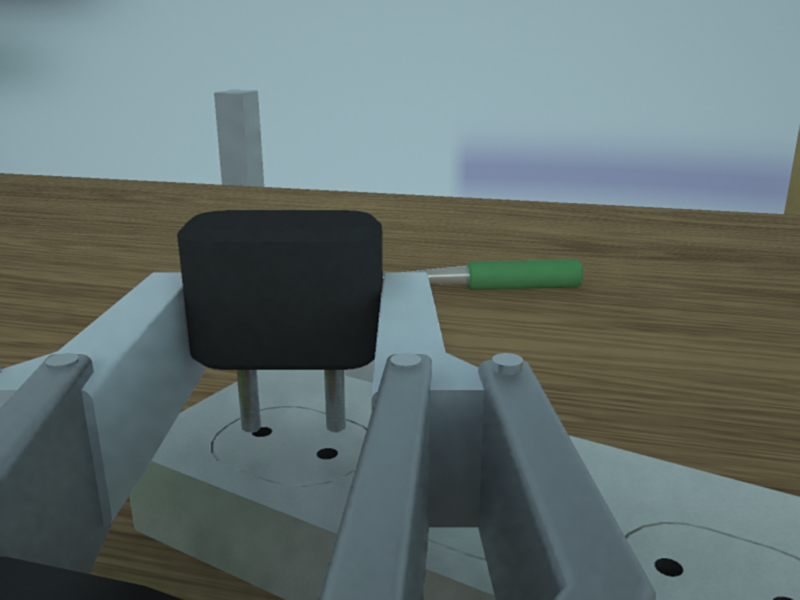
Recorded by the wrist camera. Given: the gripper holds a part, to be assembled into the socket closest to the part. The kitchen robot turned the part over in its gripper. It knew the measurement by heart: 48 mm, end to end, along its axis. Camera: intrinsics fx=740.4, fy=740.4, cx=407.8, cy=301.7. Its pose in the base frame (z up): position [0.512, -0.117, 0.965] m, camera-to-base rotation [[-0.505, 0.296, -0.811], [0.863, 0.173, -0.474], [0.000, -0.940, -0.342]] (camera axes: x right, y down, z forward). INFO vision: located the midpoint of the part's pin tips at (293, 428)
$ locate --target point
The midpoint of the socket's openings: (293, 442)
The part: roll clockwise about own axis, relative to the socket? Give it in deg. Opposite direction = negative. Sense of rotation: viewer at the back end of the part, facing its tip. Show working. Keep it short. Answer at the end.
Across its tip, its midline runs from (242, 428) to (345, 428)
Matched to the socket, that would run from (254, 416) to (336, 442)
So it's rolled about 30° counterclockwise
So: -30
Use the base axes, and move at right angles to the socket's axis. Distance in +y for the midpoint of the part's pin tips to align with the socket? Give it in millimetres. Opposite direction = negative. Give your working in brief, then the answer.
Move right ≈ -0.2 mm, along [-0.65, 0.76, 0.00]
Move away from the camera ≈ 2.6 mm, along [-0.76, -0.65, 0.00]
y: -0.2 × 0.76 + 2.6 × -0.65 = -1.8 mm
So: -1.8
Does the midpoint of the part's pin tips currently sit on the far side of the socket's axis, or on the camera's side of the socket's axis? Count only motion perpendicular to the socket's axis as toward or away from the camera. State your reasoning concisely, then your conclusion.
Tip at (293, 428), socket at (293, 442)
Gap along the axis ≈ 5.0 mm
Pushed straight in, it lands at (294, 448)
Its miss has a component of 5.8 px towards the camera
Scale that way ≈ 2.26 px/mm
Offset = 5.8 / 2.26 = 2.6 mm
So: Camera's side
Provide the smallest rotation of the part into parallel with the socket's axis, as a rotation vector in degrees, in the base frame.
[0, 0, 0]
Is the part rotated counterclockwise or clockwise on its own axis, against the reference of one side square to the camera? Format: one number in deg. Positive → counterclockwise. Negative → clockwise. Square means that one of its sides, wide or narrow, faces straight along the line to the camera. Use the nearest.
-10
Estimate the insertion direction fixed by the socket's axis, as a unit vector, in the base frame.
[0.00, 0.00, -1.00]
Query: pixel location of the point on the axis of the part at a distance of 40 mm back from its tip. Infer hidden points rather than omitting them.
(283, 257)
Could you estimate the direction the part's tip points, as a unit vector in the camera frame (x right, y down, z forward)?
[0.00, 0.94, 0.34]
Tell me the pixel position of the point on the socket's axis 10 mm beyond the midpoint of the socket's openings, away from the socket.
(291, 403)
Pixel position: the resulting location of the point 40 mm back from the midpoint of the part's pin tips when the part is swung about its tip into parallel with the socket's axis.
(283, 257)
